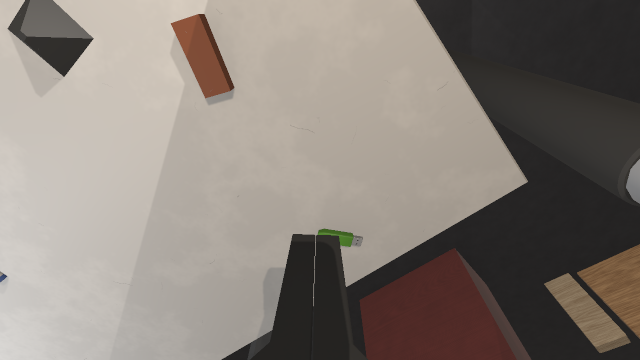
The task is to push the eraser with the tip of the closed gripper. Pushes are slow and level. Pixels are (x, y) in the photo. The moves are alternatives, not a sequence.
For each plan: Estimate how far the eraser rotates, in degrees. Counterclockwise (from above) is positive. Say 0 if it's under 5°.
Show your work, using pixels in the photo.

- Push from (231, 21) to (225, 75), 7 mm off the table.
Center of mass: (204, 57)
Looking along the push, its line passes 18 mm left of the center of mass.
Pushing on the left turns it clockwise.
Answer: -17

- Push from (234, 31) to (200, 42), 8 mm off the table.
Center of mass: (204, 57)
Looking along the push, its line passes 12 mm right of the center of mass.
Pushing on the right turns it counterclockwise.
Answer: 31

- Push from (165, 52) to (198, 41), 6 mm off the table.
Center of mass: (204, 57)
Looking along the push, its line passes 13 mm left of the center of mass.
Pushing on the left turns it clockwise.
Answer: -33

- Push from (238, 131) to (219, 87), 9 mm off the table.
Center of mass: (204, 57)
Looking along the push, its line passes 3 mm right of the center of mass.
That leaves almost no lever to turn it.
Answer: 0
